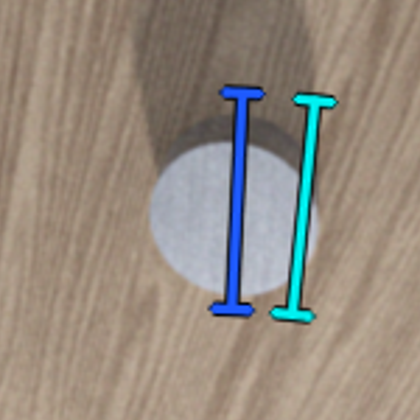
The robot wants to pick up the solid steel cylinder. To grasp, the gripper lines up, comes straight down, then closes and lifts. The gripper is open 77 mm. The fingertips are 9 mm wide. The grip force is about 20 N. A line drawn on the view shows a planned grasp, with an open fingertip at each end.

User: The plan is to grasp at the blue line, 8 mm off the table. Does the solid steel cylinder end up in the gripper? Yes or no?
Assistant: Yes
